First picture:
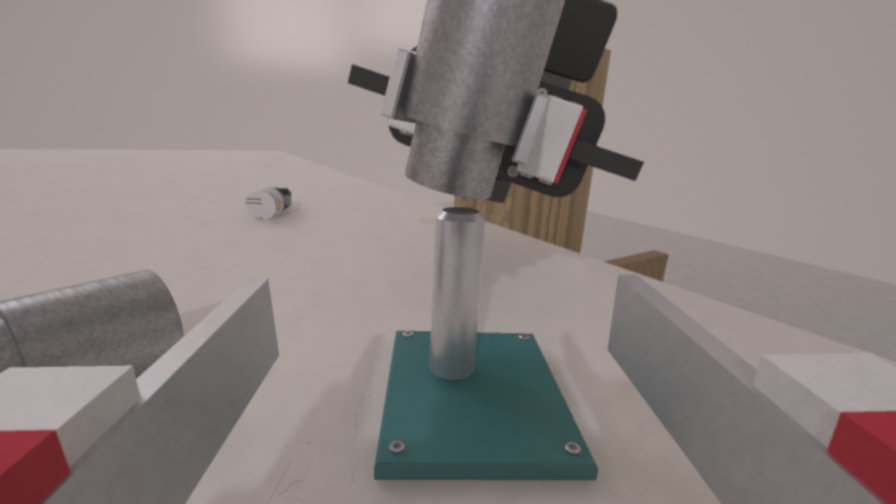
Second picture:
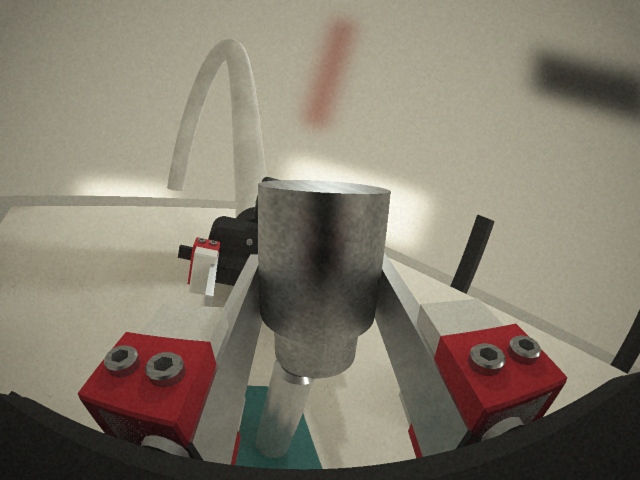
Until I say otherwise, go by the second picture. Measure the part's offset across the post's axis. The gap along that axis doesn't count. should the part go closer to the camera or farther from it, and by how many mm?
closer to the camera, 1.0 mm

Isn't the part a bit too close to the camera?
No

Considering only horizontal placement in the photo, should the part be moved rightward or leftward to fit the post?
It should be moved leftward.

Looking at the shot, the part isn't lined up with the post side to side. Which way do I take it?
Left

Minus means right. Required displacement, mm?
4.6 mm

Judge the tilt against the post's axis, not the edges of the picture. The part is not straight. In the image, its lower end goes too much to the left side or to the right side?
right

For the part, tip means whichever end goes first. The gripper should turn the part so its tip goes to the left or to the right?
So the tip goes to the left.

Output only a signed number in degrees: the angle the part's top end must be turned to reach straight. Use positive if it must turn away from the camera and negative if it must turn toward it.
3

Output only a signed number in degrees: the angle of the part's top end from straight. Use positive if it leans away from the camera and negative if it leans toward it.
-3
